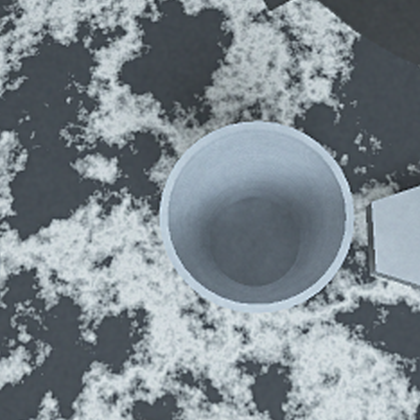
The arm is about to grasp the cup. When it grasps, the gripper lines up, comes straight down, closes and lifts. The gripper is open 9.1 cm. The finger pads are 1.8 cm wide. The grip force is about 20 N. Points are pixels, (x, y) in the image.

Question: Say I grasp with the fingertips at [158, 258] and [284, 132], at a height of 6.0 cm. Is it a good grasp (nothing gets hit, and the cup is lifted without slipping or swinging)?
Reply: Yes
